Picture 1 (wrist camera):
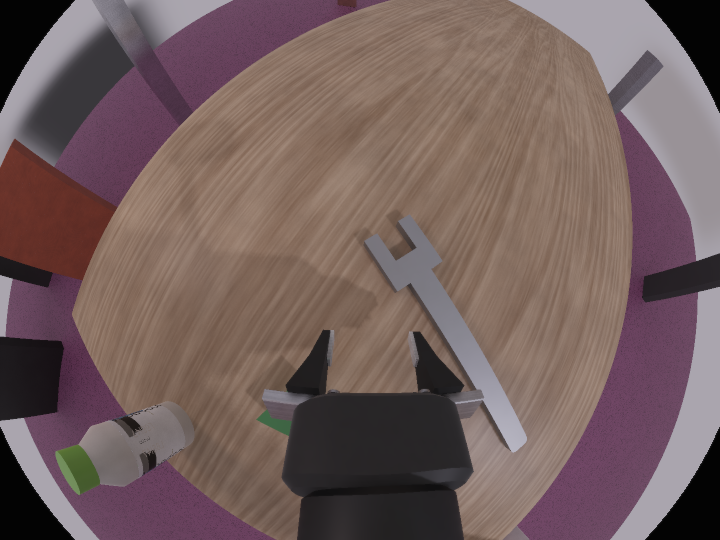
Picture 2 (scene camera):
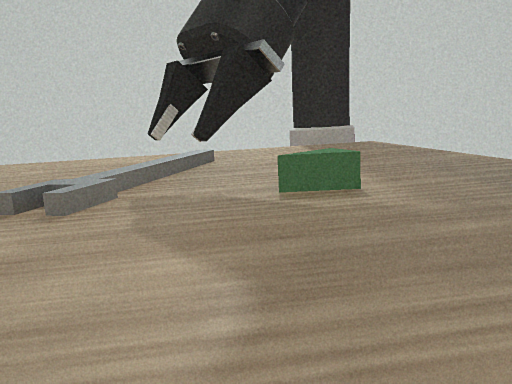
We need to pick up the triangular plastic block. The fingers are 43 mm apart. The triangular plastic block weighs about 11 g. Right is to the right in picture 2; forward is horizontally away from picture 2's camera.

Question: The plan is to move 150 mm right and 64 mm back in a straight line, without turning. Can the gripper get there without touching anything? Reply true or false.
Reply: false
